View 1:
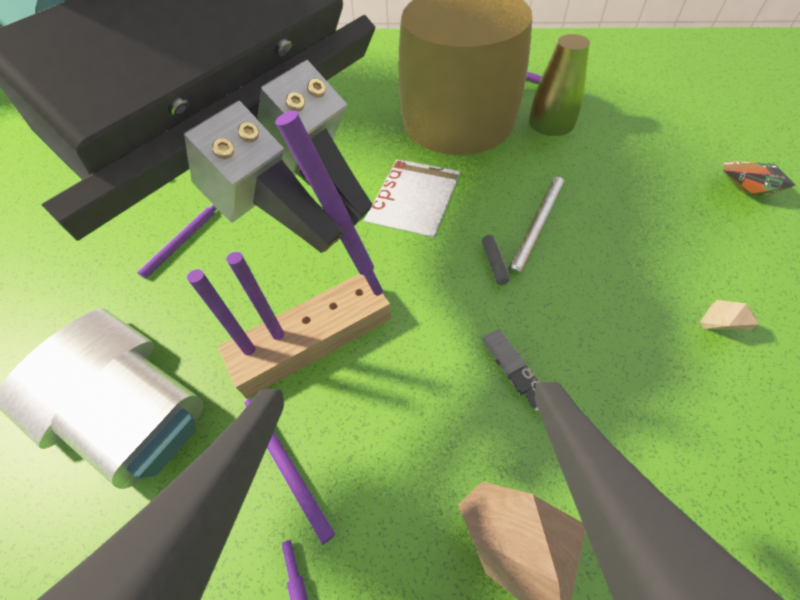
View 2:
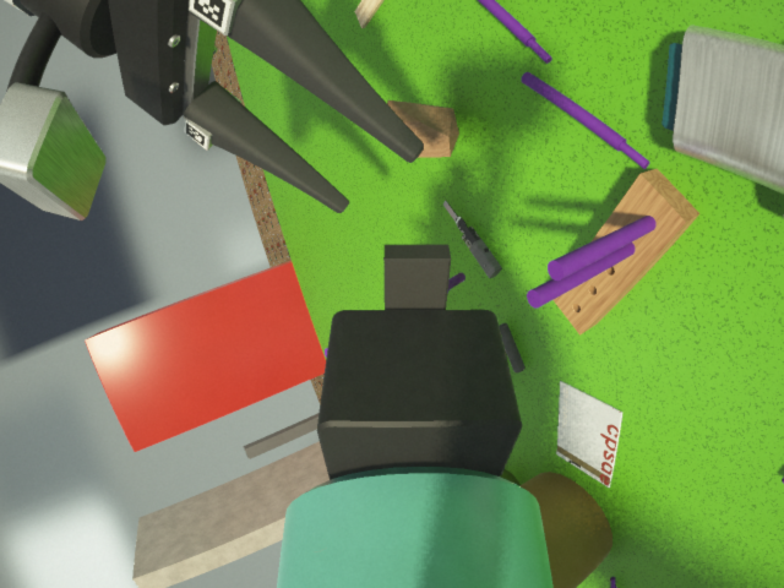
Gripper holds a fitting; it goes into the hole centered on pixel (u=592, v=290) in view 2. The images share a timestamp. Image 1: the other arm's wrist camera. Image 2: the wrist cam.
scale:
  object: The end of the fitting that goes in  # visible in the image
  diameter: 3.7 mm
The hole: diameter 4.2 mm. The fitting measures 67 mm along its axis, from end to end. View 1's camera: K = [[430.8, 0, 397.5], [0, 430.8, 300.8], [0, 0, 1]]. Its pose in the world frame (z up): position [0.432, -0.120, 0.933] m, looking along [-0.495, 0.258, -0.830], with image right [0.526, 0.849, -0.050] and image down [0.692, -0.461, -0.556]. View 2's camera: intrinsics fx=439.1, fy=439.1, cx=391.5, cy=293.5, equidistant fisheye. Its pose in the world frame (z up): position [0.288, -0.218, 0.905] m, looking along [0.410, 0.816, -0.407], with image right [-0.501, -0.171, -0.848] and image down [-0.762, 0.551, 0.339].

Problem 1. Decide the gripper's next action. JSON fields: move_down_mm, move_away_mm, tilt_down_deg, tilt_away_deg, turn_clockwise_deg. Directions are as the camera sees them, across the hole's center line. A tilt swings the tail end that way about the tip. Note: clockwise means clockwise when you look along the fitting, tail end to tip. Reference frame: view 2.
{"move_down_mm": 28.3, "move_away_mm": -20.2, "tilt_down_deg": -7, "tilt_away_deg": 13, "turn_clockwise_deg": 0}
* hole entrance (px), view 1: x=333, y=306
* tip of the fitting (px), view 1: x=378, y=292
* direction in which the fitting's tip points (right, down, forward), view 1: [0.29, 0.60, 0.75]
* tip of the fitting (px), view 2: x=462, y=276
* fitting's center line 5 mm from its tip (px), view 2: x=454, y=281
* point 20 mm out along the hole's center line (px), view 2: x=563, y=307
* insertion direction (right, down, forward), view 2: [0.85, -0.34, 0.41]
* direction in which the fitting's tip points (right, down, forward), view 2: [0.69, -0.39, 0.61]
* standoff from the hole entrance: 43.6 mm
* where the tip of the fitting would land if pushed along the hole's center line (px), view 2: x=535, y=246
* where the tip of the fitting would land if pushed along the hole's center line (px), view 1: x=387, y=349
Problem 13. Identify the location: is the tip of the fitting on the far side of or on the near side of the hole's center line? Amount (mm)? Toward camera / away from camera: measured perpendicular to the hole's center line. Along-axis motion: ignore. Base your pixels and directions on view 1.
near side, 29.1 mm
